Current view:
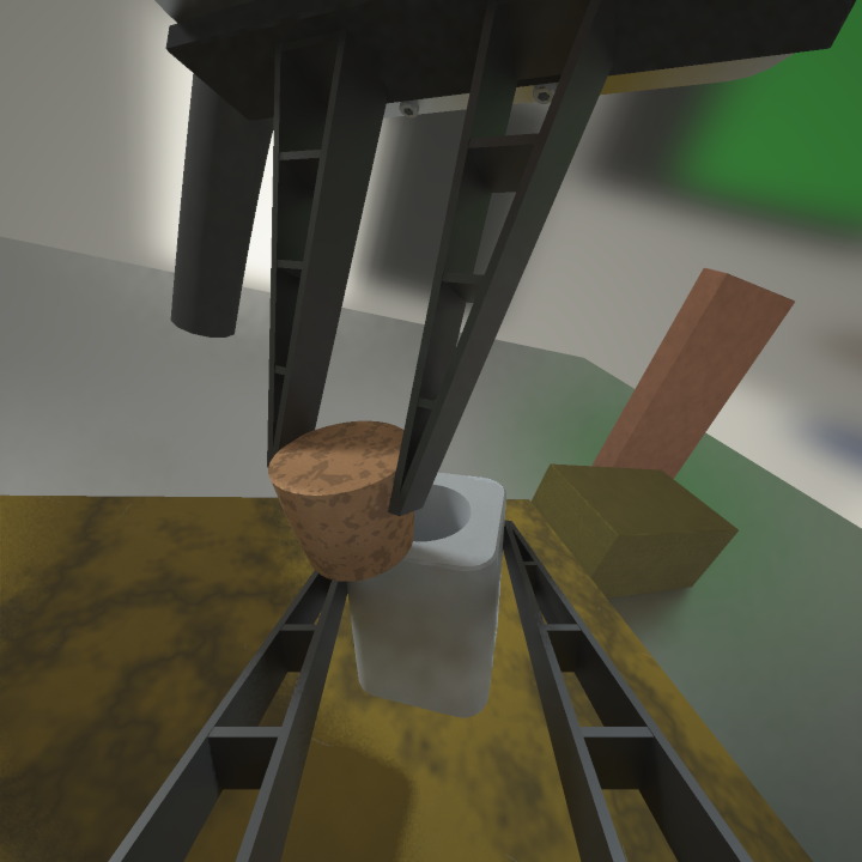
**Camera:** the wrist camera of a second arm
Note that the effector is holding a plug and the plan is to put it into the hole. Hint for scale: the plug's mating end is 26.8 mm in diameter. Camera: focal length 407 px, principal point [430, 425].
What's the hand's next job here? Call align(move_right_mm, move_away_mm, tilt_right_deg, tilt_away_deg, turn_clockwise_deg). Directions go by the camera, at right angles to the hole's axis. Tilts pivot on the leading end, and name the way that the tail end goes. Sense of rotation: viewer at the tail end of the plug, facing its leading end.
align(15.5, 20.2, 5, 3, 0)

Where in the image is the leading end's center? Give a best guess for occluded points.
[361, 539]

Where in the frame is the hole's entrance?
[422, 509]

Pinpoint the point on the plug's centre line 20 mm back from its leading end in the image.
[344, 464]

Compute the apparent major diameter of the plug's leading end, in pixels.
108 px

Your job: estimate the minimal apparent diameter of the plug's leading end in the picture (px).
70 px

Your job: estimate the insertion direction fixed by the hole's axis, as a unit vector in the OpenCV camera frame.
[0.01, 0.92, 0.40]

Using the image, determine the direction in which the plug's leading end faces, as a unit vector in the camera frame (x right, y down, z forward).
[0.09, 0.89, 0.45]

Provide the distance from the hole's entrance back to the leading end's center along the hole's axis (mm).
7.3 mm

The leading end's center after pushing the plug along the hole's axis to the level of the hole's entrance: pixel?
[364, 565]
